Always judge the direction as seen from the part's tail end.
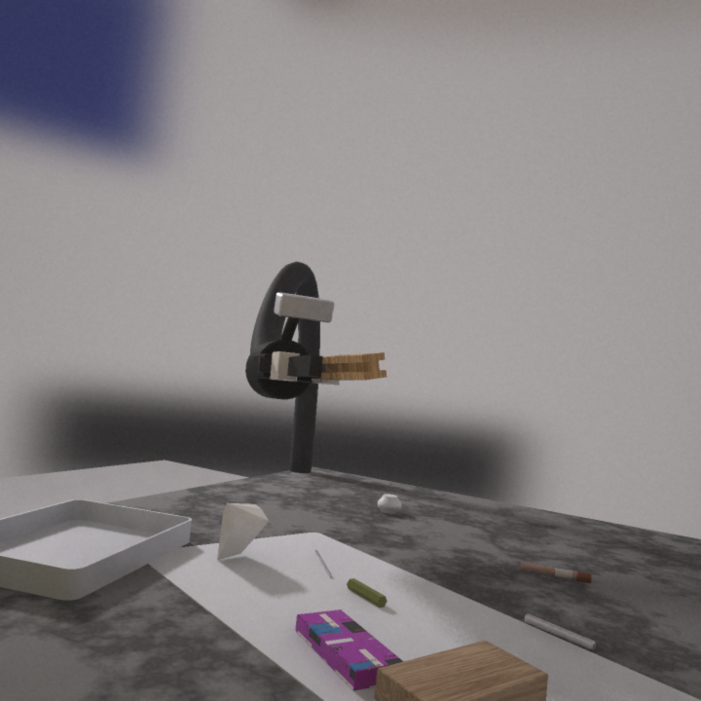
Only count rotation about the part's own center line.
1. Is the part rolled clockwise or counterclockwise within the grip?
Clockwise
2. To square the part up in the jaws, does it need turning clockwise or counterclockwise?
Counterclockwise
